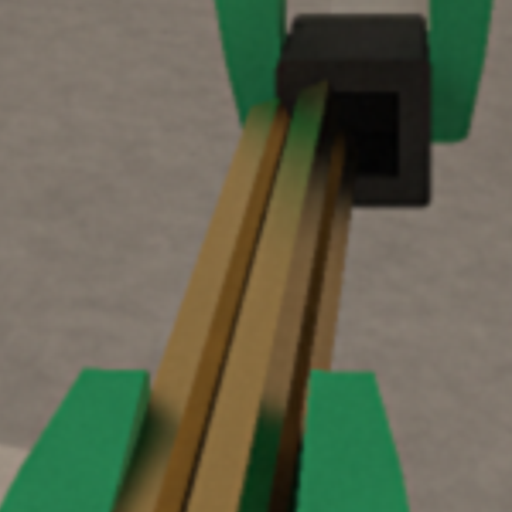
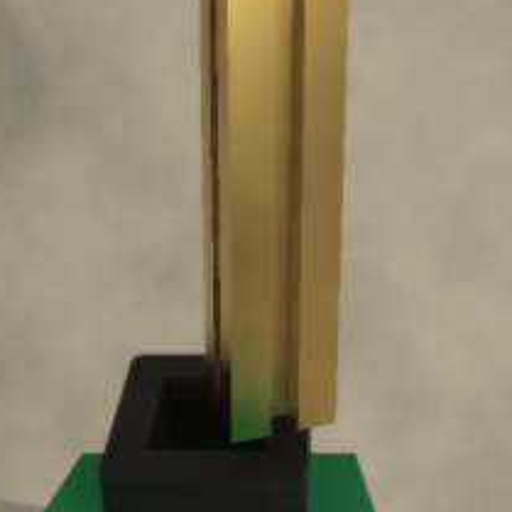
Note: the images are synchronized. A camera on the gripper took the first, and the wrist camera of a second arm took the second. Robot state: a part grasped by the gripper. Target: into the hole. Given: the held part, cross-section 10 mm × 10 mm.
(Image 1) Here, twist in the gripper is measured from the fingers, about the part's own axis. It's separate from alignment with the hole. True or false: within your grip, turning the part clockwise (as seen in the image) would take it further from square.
False
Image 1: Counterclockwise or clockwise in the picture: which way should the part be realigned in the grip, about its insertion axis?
clockwise
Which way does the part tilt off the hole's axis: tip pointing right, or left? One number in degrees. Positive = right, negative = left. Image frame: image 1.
1
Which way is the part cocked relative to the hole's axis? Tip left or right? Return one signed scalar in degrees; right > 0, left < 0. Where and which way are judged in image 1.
1
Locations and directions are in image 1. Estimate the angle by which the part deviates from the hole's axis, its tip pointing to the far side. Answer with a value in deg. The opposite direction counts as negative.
-6
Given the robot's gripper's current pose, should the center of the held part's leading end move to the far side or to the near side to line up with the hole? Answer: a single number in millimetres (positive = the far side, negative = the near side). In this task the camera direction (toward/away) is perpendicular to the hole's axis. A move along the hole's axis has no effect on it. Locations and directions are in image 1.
0
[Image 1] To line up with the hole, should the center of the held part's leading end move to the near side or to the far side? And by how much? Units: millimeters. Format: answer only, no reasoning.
0 mm
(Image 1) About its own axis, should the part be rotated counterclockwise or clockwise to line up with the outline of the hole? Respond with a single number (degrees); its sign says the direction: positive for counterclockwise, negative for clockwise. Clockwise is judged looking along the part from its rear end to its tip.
-20
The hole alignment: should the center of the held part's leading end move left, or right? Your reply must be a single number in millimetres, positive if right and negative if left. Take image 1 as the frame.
6
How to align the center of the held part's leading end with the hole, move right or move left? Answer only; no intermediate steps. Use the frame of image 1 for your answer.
Right
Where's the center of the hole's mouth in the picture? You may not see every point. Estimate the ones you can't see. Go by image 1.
[354, 135]
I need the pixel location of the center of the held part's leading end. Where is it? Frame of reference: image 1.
[305, 129]
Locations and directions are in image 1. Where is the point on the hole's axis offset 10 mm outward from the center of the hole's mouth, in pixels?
[351, 159]
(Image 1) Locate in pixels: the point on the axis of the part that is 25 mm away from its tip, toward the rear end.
[284, 218]
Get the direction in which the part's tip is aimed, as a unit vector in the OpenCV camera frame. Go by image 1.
[0.02, -0.27, 0.96]
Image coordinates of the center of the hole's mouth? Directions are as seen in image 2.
[212, 412]
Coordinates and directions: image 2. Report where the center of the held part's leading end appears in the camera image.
[269, 403]
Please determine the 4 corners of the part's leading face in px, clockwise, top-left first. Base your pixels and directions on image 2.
[205, 384], [302, 368], [335, 422], [231, 443]
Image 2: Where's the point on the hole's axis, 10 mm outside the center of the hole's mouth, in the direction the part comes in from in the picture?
[206, 327]
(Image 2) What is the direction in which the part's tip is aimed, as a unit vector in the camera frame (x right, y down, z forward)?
[-0.03, 0.94, 0.33]
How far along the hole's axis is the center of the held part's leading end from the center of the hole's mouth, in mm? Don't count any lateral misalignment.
2 mm
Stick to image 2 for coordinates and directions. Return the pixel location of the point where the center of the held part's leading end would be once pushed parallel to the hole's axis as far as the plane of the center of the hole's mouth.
[269, 420]
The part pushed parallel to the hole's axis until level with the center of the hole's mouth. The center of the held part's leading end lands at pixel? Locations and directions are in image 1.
[306, 125]
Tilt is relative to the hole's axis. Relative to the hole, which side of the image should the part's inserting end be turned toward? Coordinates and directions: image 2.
Right
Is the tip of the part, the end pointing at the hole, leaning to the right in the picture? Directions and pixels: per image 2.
No
